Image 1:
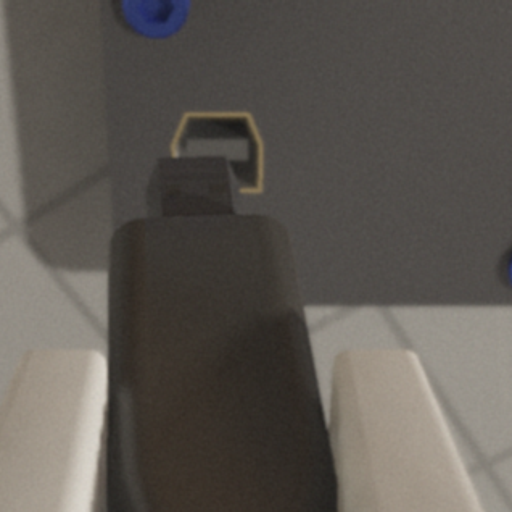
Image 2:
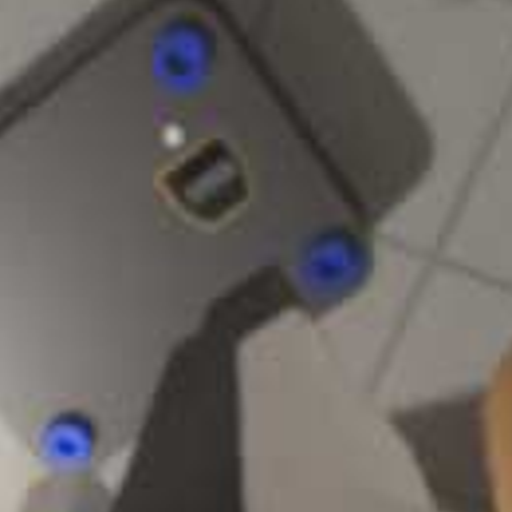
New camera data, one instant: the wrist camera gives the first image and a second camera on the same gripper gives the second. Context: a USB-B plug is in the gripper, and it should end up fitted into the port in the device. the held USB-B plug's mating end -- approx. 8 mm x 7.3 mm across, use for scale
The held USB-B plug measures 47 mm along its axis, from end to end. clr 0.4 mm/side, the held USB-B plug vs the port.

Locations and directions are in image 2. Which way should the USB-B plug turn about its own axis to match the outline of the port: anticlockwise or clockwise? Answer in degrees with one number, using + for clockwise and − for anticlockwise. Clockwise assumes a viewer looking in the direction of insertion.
0
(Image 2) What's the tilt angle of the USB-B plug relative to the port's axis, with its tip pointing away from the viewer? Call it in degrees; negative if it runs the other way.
0
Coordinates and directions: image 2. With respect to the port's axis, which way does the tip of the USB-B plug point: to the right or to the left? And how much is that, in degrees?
right, 5°
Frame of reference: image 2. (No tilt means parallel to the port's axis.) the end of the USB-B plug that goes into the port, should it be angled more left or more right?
left
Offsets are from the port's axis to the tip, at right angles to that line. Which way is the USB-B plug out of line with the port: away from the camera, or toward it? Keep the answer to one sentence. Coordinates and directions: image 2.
It is out of line away from the camera.
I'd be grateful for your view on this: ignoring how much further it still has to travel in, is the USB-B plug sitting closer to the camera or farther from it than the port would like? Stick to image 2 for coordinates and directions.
farther
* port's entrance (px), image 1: [217, 153]
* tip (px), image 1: [192, 194]
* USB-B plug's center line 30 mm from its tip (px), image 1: [213, 418]
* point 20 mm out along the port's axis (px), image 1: [217, 247]
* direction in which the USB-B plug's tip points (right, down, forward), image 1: [-0.06, -0.67, 0.74]
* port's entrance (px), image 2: [210, 183]
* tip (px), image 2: [262, 311]
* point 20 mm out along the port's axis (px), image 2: [201, 244]
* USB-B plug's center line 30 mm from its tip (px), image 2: [228, 461]
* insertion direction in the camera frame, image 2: [0.04, -0.53, 0.84]
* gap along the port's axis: 24.9 mm
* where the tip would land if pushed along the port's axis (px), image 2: [263, 226]
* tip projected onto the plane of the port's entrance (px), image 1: [196, 80]
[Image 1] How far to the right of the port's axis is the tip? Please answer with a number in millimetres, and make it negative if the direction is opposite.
-2.2
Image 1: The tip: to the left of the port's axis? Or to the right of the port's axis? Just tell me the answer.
left
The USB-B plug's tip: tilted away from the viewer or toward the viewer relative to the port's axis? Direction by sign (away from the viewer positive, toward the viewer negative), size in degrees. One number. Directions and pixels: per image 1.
-3
